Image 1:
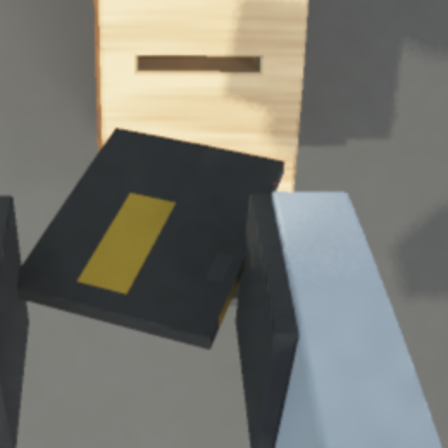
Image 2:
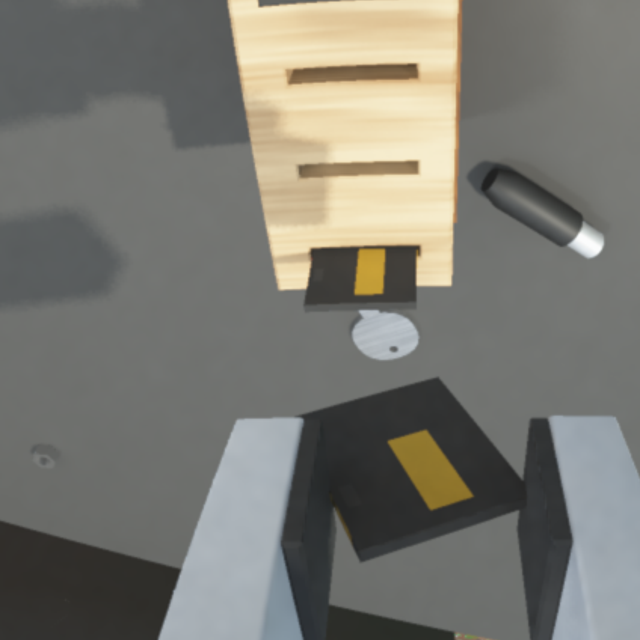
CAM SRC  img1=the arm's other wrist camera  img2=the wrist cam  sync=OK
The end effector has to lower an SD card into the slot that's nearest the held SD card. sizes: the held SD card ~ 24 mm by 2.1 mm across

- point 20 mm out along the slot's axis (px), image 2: (351, 222)
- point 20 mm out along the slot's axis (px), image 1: (207, 95)
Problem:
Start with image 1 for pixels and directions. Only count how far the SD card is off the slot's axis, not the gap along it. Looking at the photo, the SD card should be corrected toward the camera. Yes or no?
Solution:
No
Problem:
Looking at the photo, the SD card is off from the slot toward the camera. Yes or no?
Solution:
Yes
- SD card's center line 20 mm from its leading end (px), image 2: (414, 473)
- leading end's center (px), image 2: (368, 400)
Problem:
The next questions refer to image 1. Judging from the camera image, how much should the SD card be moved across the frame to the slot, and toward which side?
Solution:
3 mm toward the right
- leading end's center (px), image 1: (198, 148)
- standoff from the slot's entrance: 60 mm
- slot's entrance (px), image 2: (358, 170)
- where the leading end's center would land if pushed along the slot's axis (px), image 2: (382, 192)
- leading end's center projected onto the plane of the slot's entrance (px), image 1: (176, 36)
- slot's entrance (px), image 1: (198, 64)
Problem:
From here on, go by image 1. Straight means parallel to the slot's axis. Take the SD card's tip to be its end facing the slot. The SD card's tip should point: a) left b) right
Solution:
a
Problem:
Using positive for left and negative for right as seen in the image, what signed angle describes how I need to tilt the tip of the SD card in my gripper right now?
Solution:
25°
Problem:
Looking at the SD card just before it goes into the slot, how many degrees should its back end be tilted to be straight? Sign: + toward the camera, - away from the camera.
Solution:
+10°
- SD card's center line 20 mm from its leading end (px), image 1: (145, 245)
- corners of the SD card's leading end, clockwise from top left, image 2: (294, 416), (437, 376), (438, 387), (296, 426)
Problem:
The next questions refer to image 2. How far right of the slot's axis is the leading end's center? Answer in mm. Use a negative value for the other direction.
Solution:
6
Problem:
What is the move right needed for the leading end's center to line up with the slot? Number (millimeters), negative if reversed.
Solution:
-6
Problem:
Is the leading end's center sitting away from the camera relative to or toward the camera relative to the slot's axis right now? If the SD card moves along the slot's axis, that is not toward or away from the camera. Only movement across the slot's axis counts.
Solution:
away
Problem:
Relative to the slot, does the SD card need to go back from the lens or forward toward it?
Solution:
Forward toward the lens, 5 mm.
